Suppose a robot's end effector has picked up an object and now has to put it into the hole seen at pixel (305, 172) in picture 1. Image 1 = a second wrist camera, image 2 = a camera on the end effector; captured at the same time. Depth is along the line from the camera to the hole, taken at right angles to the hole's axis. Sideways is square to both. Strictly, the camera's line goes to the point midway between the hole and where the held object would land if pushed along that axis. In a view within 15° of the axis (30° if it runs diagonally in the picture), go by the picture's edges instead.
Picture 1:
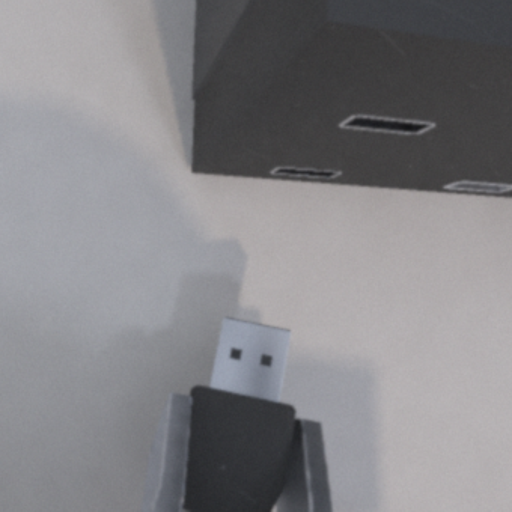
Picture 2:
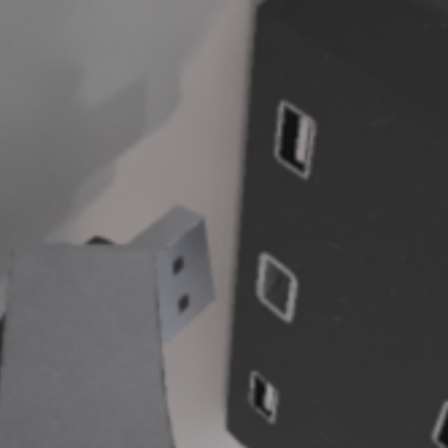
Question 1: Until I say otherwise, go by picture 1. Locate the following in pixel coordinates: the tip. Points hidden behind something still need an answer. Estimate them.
x=257, y=323
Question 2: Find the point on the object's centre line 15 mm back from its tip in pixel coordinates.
x=241, y=414
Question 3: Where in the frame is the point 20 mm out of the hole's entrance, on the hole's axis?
x=306, y=273
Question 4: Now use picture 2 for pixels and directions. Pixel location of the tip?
x=197, y=251
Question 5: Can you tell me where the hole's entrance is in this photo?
x=294, y=140
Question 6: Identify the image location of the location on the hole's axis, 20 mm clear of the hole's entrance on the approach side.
x=207, y=225
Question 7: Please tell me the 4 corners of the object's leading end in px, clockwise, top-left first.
x=177, y=202, x=205, y=215, x=217, y=299, x=189, y=284
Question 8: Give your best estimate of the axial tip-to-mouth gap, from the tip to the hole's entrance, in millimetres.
30
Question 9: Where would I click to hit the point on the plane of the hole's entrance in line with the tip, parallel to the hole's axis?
x=337, y=112
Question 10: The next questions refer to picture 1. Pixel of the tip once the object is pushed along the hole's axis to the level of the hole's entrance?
x=260, y=161
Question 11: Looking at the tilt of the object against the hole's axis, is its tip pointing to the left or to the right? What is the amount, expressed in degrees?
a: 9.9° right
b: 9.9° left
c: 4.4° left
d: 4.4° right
a
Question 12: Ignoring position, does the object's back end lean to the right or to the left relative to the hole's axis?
left
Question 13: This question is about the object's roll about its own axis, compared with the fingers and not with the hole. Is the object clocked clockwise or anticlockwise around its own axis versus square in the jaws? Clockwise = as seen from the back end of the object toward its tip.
anticlockwise
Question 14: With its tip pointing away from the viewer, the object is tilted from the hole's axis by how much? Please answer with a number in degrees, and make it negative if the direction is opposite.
4.0
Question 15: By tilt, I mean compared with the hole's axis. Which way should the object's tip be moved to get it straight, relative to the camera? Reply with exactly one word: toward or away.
toward
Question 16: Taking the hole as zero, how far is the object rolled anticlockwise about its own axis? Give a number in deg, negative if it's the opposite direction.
19.0
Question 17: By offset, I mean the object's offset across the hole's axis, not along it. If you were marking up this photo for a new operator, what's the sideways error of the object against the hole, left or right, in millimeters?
Left, 9 mm
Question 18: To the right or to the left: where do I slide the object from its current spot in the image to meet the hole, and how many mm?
To the right, 9 mm
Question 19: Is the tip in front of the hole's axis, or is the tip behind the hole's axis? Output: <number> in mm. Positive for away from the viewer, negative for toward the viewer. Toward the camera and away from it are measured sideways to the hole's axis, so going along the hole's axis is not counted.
-10
